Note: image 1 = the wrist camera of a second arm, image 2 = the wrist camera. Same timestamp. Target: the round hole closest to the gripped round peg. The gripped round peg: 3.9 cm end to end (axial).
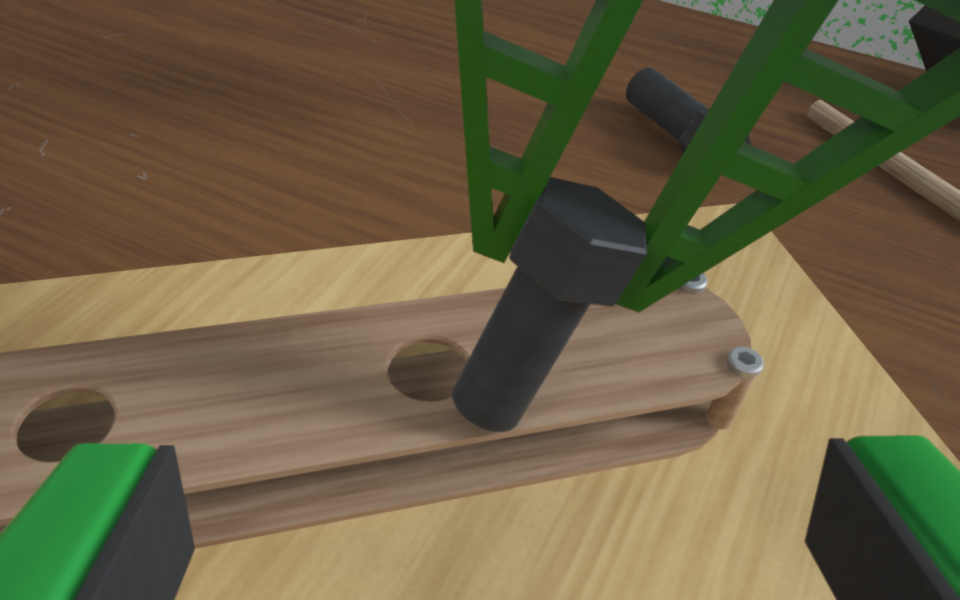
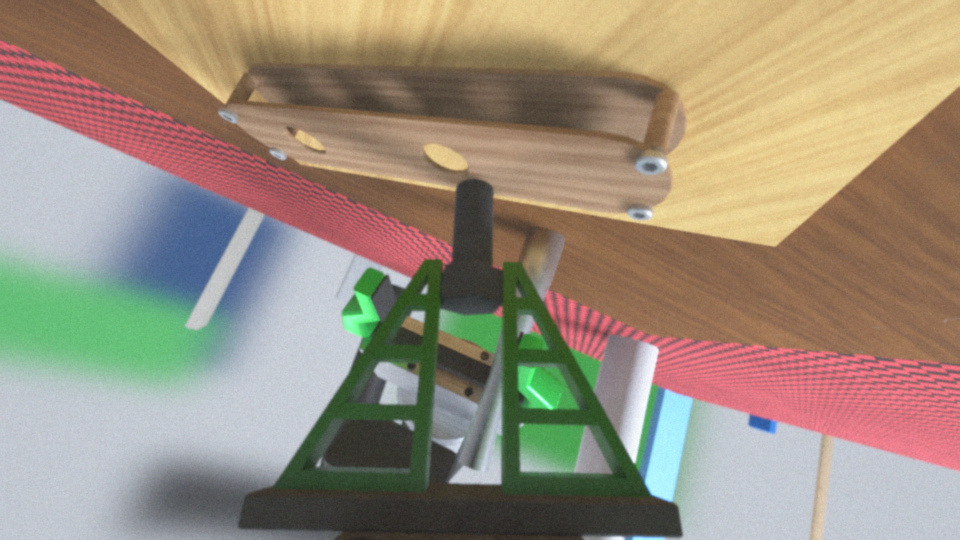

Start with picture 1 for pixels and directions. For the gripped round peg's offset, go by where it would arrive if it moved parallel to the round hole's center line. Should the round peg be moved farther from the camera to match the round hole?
Yes
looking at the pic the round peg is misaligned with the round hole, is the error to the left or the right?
to the right
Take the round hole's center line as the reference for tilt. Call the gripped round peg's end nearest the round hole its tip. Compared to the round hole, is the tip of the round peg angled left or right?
Left.
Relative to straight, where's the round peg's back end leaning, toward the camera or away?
It's leaning away from the camera.
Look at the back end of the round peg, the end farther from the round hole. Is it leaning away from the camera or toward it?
Away
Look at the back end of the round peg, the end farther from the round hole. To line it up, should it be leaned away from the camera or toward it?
Toward it
